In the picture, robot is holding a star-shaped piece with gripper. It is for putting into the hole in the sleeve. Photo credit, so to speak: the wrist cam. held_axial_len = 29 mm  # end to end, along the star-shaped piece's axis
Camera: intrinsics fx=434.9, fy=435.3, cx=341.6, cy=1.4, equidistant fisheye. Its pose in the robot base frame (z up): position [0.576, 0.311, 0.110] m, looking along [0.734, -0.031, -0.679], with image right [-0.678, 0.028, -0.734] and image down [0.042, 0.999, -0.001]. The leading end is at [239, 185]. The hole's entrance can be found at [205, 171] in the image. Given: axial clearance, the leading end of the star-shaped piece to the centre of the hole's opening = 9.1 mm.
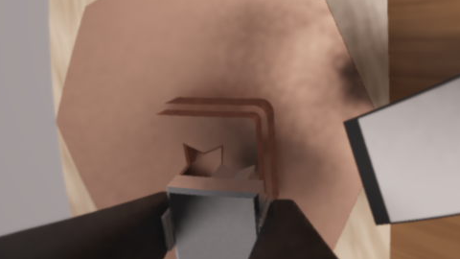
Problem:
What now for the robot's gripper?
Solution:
Shift the star-shaped piece 13 mm left. Then slide it straight in.
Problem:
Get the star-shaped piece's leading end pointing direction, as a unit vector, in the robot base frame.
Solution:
[0.75, -0.02, -0.66]
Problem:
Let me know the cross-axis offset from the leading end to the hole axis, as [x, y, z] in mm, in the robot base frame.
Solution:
[9.0, -0.5, 9.5]
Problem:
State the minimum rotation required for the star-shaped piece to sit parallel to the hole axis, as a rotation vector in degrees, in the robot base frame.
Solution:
[1, 2, 1]
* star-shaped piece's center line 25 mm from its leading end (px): [218, 226]
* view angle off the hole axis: 28°
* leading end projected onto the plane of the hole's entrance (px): [246, 174]
